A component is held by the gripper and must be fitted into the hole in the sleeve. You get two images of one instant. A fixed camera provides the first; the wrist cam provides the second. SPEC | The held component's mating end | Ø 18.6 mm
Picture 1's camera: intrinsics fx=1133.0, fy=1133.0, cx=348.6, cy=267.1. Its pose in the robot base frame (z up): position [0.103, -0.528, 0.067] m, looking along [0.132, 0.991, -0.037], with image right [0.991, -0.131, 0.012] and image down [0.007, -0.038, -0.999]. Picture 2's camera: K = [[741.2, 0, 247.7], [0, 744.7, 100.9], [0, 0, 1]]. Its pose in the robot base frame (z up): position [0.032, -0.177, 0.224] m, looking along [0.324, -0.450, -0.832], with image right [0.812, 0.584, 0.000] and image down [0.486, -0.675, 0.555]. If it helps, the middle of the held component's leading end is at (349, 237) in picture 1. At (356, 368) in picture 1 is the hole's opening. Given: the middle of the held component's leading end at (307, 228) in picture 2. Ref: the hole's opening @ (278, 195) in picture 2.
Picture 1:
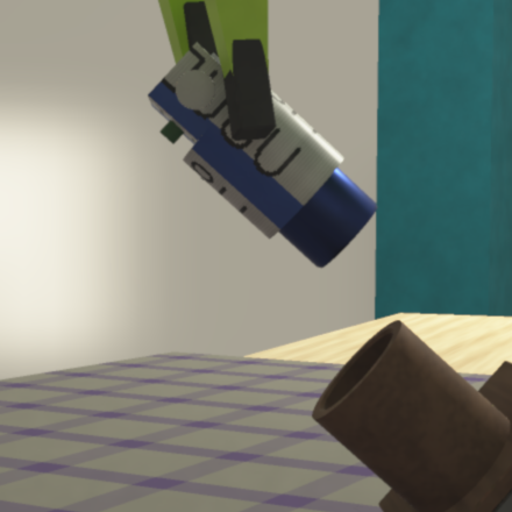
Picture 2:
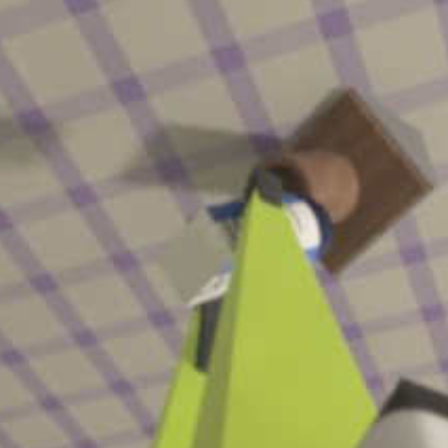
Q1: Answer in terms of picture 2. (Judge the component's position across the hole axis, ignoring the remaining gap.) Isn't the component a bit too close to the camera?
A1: Yes
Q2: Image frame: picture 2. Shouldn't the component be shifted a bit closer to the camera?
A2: No
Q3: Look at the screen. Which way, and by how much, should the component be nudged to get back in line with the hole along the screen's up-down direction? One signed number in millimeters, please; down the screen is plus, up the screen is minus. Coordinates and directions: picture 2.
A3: -11.7 mm
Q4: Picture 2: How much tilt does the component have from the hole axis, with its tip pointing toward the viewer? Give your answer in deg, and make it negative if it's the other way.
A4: 0
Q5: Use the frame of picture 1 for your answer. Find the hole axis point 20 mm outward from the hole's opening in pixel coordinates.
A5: (283, 303)
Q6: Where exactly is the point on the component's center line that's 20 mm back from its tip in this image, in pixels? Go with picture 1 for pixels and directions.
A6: (279, 173)
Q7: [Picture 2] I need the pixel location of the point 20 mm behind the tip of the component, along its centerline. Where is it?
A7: (267, 238)
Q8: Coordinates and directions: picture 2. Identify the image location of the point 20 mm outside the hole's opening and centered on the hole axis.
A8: (240, 202)
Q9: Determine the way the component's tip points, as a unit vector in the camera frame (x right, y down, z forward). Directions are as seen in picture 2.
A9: [0.60, -0.01, 0.80]
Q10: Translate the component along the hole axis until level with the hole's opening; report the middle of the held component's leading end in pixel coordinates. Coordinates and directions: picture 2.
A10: (337, 220)
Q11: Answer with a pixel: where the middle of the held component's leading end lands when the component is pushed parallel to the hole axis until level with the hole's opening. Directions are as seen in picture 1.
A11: (409, 293)
